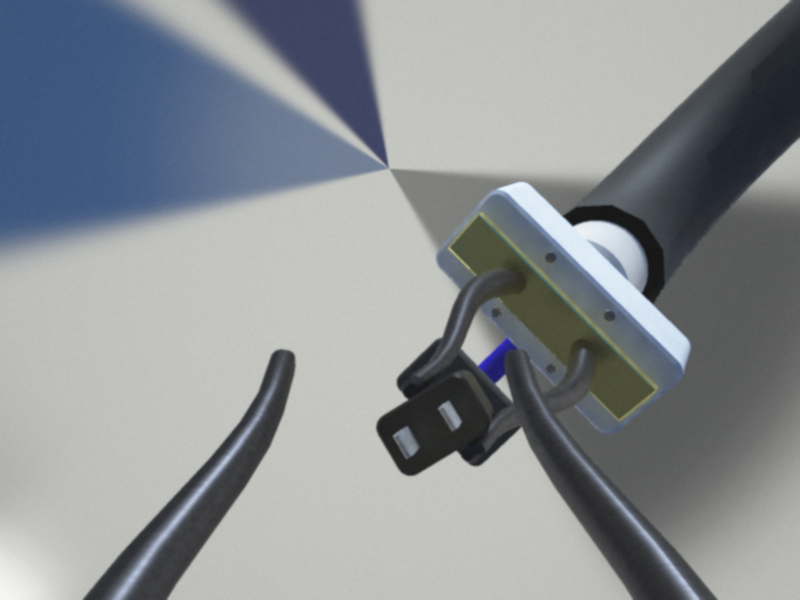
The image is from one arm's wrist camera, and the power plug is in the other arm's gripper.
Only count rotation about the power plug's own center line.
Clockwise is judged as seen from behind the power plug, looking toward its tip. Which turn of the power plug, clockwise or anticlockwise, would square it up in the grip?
clockwise
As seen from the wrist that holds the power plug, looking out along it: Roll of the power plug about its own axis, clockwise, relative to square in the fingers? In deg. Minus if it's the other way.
-12
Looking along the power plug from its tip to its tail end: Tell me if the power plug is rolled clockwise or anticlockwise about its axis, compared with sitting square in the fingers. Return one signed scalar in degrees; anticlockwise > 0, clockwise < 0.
-12
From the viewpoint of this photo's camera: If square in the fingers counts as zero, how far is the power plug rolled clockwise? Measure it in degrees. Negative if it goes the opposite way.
12
